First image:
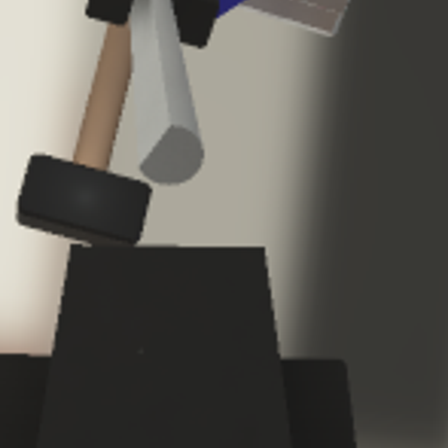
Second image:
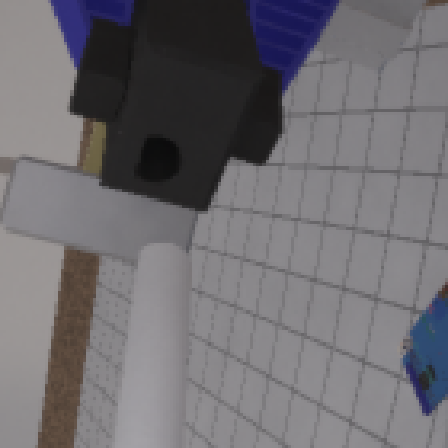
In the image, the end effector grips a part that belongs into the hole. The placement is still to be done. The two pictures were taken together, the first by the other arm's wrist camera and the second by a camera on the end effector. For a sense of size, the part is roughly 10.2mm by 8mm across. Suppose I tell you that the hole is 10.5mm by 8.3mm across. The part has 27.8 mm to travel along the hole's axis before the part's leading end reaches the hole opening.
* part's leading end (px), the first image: (170, 155)
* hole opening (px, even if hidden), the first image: (145, 300)
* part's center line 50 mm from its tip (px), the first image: (154, 40)
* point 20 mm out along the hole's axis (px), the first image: (149, 211)
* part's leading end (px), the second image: (162, 267)
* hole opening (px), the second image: (155, 160)
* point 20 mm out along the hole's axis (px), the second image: (155, 216)
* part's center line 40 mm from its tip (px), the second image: (147, 429)
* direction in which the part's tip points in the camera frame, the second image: [0.08, -0.69, 0.72]
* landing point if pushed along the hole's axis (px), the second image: (162, 184)
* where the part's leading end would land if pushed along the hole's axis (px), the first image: (168, 270)
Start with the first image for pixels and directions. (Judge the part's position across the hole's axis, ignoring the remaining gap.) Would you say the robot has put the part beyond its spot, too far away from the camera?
No
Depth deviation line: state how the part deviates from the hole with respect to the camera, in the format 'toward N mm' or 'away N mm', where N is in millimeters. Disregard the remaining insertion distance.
toward 4.9 mm
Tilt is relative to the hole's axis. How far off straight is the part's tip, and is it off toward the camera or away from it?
2°, toward the camera
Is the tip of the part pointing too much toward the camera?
Yes
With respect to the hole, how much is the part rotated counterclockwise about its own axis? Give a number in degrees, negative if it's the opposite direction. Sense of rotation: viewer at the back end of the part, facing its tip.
+34
